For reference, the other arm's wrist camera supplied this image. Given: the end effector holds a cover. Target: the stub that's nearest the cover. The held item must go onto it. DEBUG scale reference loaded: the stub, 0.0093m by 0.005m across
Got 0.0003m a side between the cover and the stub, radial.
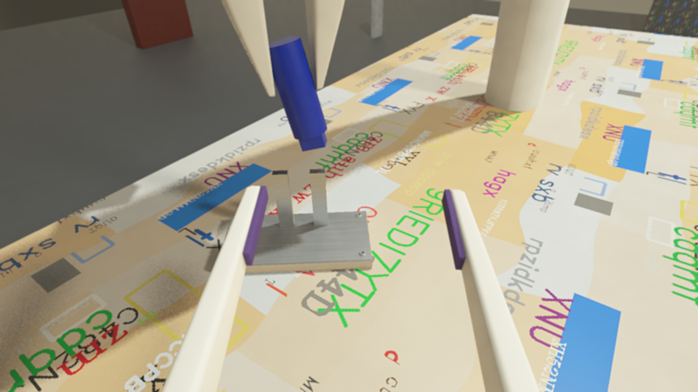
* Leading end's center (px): (314, 146)
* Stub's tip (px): (317, 171)
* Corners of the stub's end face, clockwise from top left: (309, 169), (324, 168), (324, 173), (309, 173)
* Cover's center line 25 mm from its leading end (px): (302, 106)
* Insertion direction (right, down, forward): [0.02, 0.81, 0.59]
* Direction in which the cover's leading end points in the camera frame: [0.24, 0.82, 0.52]
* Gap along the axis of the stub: 16.5 mm
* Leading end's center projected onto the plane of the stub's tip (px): (316, 169)
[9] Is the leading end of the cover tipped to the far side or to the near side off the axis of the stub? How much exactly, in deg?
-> 5 degrees to the near side
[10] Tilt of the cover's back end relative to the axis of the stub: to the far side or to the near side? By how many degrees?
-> 5 degrees to the far side
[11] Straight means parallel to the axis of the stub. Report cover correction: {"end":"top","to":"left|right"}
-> {"end":"top","to":"right"}
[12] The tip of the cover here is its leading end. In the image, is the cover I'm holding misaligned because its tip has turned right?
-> Yes
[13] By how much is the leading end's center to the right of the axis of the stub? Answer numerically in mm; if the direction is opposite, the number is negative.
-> -0.2
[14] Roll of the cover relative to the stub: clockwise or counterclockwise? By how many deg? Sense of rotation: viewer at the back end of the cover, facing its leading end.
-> 6 degrees clockwise
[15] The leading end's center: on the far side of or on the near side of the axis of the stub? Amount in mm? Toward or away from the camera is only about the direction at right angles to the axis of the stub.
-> 1.6 mm to the far side
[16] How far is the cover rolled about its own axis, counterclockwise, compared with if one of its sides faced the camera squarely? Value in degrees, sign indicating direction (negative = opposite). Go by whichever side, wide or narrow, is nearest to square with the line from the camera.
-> -15
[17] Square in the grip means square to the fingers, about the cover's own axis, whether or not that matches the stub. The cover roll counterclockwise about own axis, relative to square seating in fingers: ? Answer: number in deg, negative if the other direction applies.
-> -25
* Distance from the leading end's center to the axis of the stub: 1.6 mm
